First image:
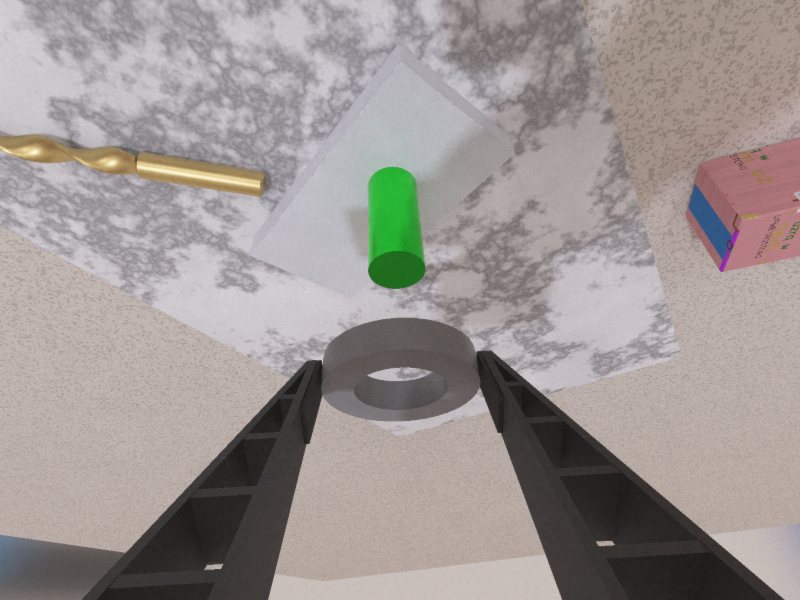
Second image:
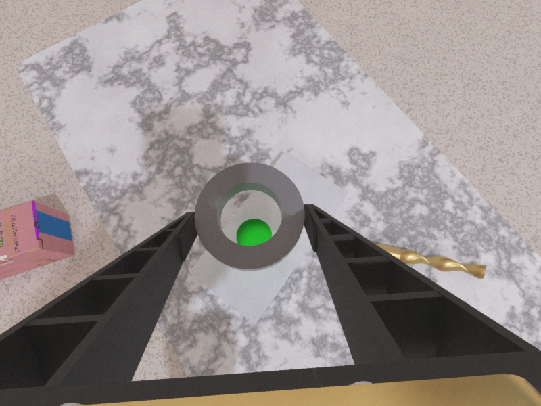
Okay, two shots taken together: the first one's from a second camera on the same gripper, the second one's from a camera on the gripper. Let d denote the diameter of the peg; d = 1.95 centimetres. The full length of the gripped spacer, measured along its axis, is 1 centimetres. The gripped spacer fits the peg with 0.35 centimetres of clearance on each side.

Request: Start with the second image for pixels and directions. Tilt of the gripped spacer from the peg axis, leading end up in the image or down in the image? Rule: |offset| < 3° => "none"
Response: none

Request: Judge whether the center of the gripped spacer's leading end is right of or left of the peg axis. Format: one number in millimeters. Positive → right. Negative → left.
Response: 0.6

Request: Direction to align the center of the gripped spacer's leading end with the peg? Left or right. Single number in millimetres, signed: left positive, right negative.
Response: 0.6

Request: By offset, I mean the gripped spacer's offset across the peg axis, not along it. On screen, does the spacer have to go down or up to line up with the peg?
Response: Down

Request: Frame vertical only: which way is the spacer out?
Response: Toward the top

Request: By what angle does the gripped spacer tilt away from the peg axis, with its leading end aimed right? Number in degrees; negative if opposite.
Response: 0
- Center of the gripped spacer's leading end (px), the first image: (399, 360)
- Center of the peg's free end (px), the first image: (396, 270)
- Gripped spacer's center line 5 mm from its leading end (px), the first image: (400, 375)
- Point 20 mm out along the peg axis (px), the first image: (399, 319)
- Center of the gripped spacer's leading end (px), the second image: (251, 218)
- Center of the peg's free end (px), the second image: (254, 236)
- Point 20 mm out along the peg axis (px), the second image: (251, 228)
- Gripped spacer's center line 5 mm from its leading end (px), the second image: (250, 216)
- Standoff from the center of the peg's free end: 33.9 mm
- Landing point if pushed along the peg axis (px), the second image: (255, 233)
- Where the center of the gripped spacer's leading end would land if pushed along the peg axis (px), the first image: (395, 273)

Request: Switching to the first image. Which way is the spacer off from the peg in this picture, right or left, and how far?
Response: Left, 0.7 mm
